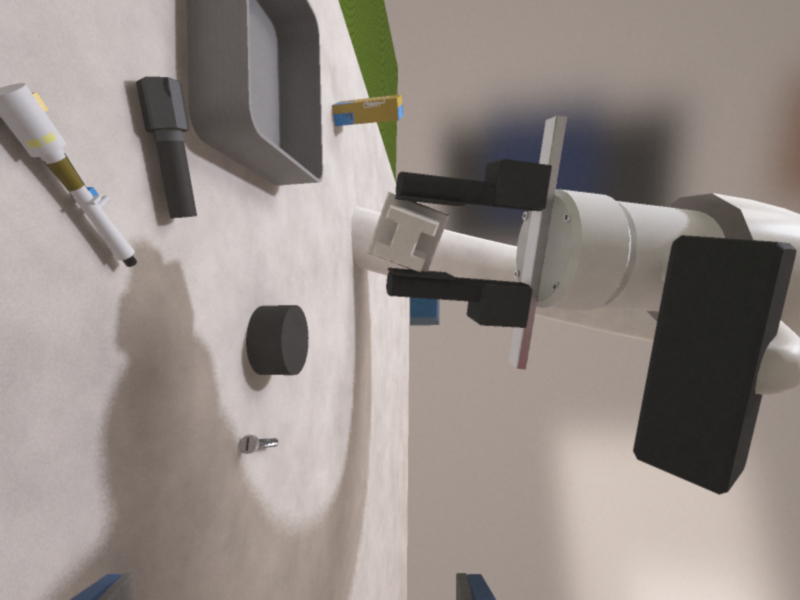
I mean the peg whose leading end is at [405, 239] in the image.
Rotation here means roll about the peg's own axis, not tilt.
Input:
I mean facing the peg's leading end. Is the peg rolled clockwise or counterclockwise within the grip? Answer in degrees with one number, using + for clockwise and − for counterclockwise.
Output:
15
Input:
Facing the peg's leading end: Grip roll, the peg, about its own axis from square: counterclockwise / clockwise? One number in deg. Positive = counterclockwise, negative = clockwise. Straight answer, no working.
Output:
-15
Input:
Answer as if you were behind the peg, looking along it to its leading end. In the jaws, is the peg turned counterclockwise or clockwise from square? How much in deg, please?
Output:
15 degrees counterclockwise
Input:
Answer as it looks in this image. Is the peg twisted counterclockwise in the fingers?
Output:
No
